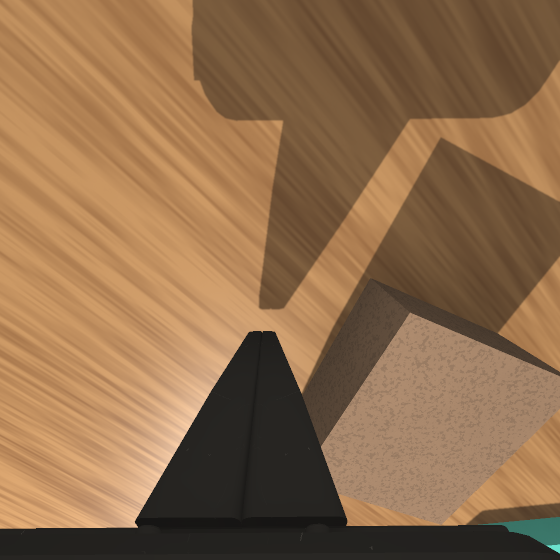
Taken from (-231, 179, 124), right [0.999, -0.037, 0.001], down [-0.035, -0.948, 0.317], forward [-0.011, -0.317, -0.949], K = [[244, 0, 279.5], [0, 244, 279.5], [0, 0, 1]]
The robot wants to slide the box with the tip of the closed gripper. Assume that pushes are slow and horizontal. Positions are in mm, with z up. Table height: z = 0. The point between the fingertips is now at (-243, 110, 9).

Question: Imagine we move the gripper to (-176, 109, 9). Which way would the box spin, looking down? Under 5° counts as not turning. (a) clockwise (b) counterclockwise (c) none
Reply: a

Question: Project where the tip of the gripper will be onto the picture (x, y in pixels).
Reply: (386, 332)

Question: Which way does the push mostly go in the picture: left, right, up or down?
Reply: right

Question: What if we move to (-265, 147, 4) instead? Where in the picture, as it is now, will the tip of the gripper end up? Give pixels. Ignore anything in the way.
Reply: (215, 266)

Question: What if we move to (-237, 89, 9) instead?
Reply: (275, 368)

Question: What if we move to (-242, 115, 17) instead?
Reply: (263, 334)
